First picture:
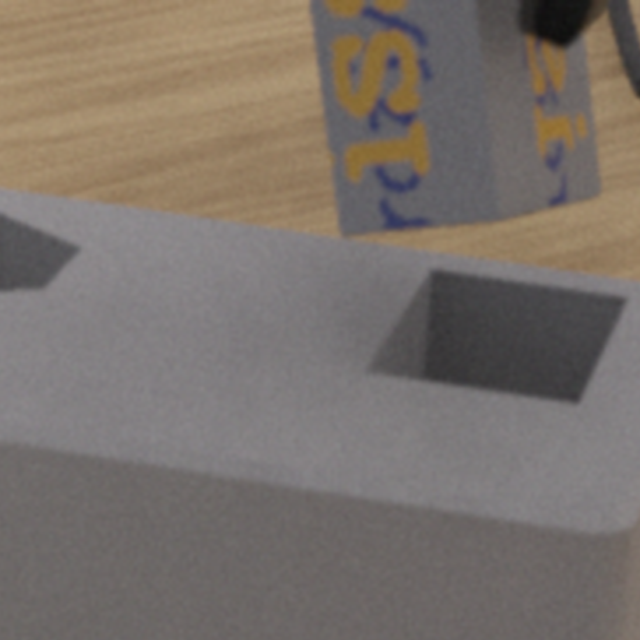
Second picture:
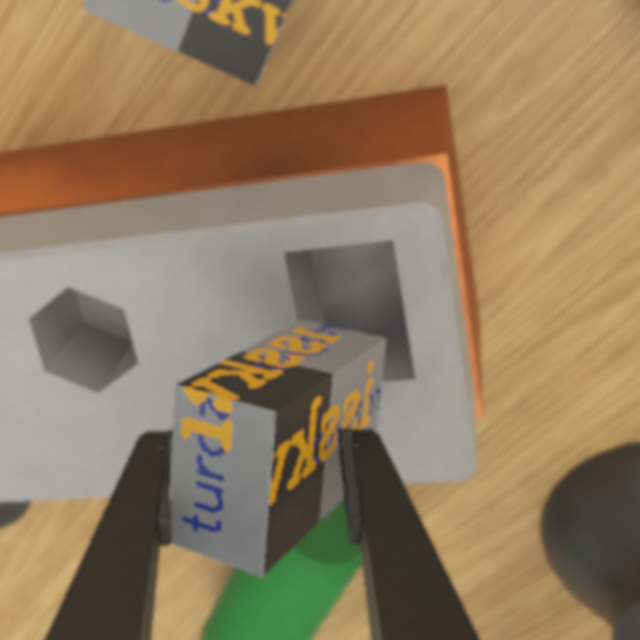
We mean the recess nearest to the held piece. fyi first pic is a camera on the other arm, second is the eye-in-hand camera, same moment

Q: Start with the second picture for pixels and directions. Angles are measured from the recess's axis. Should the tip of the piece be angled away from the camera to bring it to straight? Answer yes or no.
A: no

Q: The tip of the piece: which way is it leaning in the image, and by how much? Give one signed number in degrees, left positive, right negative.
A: -18°

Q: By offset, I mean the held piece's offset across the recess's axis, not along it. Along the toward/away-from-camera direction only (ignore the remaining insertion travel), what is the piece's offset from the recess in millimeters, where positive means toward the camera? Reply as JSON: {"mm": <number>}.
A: {"mm": -7.4}

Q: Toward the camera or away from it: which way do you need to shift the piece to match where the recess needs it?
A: Toward

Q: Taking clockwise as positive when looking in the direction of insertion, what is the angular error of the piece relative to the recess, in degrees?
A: 12°

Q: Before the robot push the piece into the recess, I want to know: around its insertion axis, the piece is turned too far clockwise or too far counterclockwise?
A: Too far clockwise

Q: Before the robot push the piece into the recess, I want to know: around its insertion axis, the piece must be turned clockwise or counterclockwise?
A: Counterclockwise
